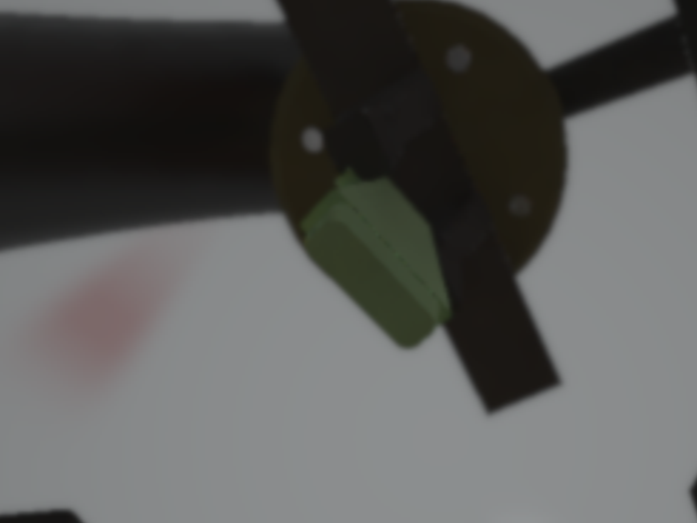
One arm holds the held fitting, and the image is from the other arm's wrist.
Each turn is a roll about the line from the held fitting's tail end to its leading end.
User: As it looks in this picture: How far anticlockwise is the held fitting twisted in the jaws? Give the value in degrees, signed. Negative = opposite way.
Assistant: 16
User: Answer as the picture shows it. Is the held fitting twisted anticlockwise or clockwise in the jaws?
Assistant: anticlockwise
